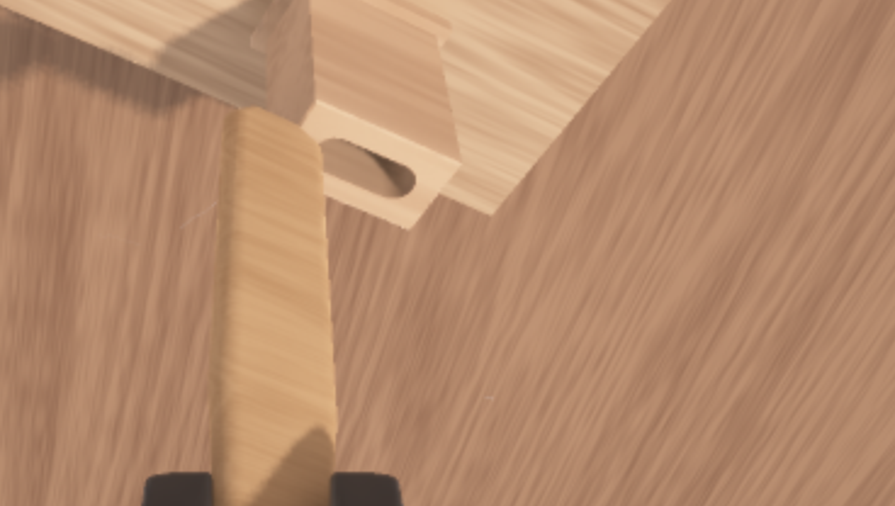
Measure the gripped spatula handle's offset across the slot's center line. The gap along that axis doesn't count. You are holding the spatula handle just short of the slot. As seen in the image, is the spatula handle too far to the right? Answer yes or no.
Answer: No
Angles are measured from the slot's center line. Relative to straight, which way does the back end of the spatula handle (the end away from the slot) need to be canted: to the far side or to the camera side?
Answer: Far side
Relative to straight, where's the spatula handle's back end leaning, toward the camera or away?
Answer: It's leaning toward the camera.
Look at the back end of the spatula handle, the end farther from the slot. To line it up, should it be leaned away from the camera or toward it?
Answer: Away
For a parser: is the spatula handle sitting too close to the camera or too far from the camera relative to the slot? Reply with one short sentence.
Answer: It is too close to the camera.
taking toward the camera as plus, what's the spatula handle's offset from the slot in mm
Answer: +9.6 mm
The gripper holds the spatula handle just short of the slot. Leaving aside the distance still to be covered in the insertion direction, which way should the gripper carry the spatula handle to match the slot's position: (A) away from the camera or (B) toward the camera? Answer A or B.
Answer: A
